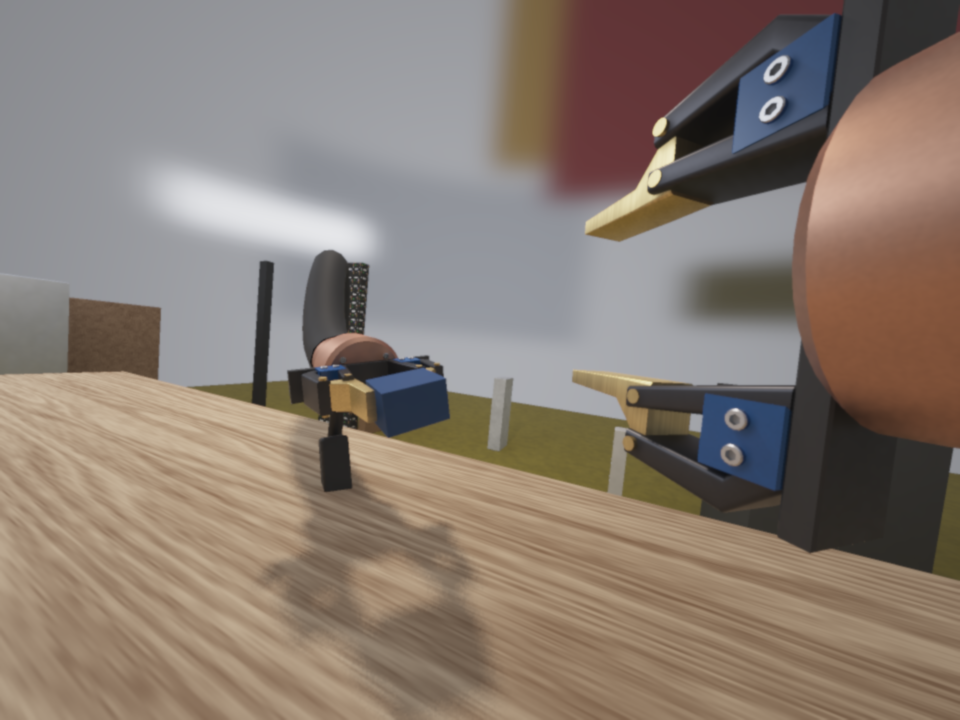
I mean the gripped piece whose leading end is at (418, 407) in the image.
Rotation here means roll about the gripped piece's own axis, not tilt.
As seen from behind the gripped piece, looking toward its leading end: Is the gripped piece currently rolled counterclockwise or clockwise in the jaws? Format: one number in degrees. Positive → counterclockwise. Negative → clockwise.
-5

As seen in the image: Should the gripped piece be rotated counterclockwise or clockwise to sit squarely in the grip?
Clockwise

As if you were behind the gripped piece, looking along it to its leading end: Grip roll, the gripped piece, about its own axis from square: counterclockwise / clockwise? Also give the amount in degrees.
5° clockwise
